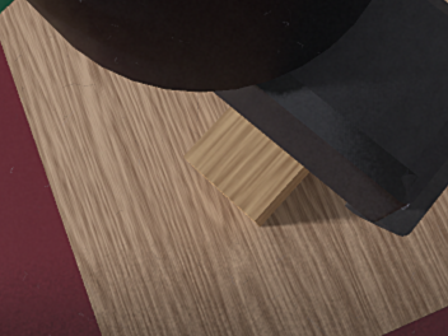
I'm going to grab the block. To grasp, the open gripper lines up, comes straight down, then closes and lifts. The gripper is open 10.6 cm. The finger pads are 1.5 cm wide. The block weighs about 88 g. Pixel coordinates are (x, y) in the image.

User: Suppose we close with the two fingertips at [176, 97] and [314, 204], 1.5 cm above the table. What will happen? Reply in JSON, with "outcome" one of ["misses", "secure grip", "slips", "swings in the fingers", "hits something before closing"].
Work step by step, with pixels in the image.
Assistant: Way in: clear.
The fingers overlap it by 3.4 cm from their tips.
Width at the pads: 5.1 cm
Once gripped, the pads press on it head-on.
Weight: about 88 g
Center of mass: [257, 157], 0.1 cm horizontally from the middle of where it's gripped
The pads can hold that.
Answer: {"outcome": "secure grip"}
